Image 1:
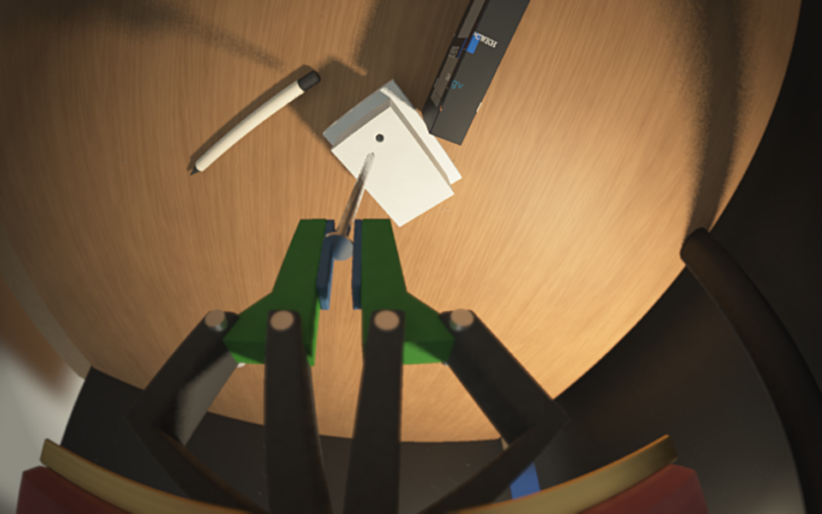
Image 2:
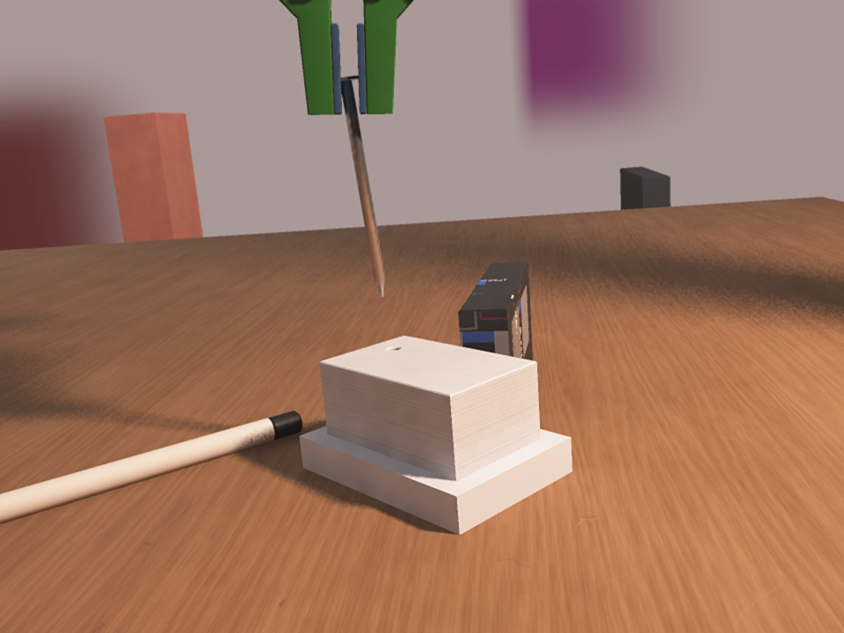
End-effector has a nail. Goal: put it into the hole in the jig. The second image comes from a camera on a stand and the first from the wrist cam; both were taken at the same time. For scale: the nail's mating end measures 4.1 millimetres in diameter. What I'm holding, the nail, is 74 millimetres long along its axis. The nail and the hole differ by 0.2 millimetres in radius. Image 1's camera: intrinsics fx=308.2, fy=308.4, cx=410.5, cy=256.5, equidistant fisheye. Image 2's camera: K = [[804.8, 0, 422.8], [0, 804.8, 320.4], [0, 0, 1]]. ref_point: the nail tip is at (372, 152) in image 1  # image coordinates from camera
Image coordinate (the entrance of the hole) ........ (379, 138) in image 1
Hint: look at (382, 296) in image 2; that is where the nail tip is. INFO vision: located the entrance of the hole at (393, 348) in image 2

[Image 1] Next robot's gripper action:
Swing the nail's rear end 4° to the right, pivoting on its tip. Shift the nail 2 mm to the right and 1 mm nearer to the camera. Then push it straight in.

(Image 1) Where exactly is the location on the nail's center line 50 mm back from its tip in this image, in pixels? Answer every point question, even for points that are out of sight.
(353, 203)

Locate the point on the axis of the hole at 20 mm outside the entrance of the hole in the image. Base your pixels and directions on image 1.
(377, 150)

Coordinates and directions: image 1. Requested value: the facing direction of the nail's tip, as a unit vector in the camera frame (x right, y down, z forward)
[0.03, -0.63, 0.78]

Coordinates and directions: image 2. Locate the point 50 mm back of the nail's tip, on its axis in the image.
(358, 152)

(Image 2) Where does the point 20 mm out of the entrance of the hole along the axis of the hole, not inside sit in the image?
(389, 293)

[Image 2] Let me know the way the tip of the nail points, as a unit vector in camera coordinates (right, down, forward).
[0.15, 0.96, 0.23]

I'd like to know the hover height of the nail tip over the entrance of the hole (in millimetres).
19 mm

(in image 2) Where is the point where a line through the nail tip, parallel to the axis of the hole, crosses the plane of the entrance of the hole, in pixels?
(387, 350)

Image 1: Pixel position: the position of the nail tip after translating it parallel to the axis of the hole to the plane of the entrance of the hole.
(375, 140)
